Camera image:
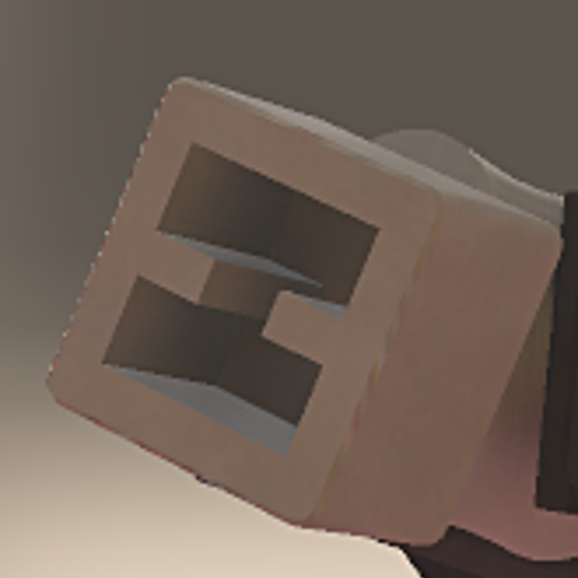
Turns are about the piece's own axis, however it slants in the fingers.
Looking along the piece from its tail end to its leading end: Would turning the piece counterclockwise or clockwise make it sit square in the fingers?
Clockwise
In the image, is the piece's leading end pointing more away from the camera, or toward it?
Toward
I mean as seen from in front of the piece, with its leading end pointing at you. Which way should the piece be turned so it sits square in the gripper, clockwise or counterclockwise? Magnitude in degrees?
Counterclockwise, 19 degrees
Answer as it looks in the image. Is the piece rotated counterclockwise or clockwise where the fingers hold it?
Clockwise
